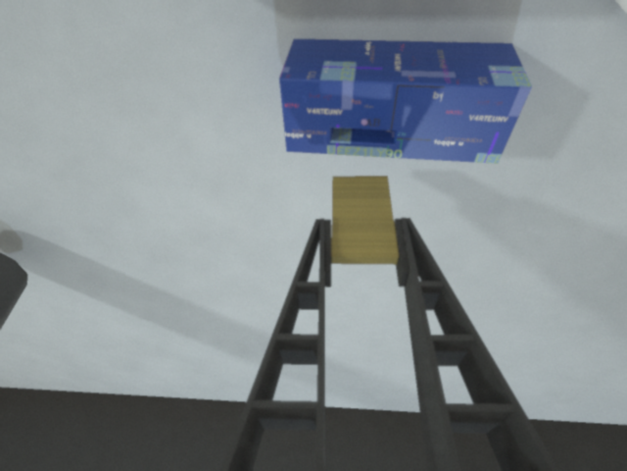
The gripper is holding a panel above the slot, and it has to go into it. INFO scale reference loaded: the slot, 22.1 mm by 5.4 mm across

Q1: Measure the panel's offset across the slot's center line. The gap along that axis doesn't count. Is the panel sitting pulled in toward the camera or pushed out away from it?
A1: Pushed out away from the camera, 18.7 mm.
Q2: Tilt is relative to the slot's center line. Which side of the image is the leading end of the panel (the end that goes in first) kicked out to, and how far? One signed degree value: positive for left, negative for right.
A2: 5°
